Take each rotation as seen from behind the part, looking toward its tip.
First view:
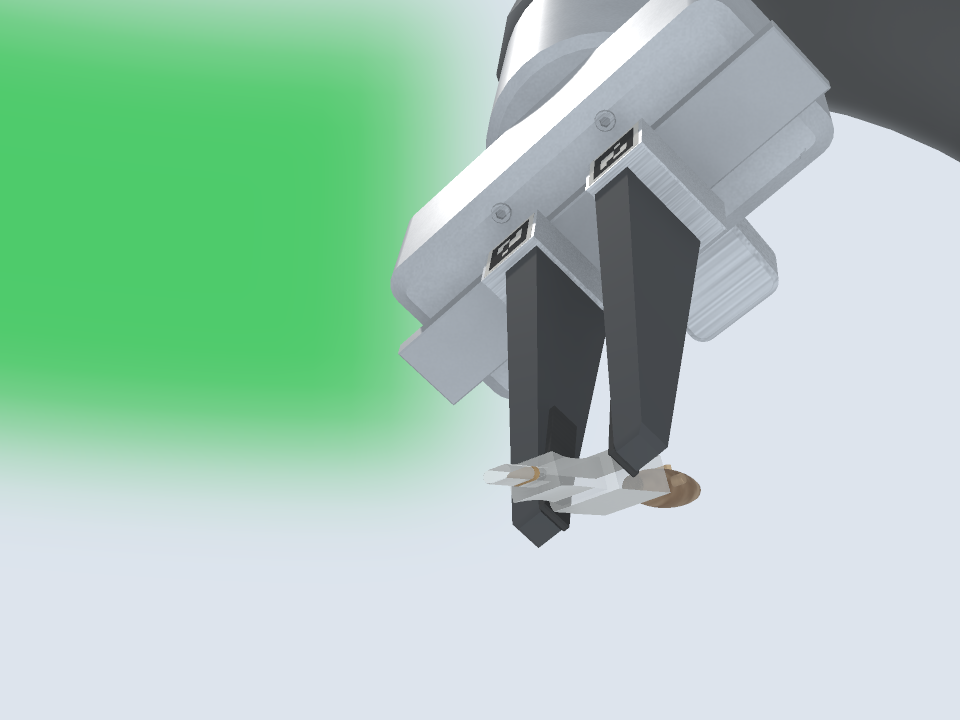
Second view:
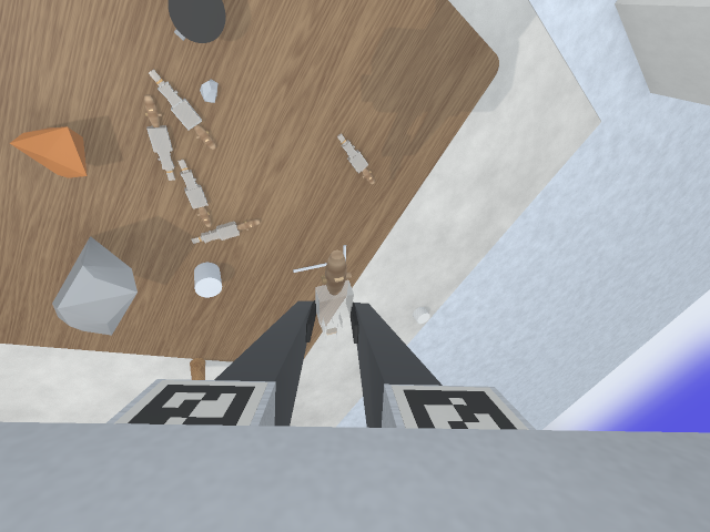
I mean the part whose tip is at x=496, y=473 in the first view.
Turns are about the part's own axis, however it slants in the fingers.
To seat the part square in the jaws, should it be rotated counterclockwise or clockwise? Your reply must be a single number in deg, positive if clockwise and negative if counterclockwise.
17

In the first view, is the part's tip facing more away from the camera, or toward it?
toward
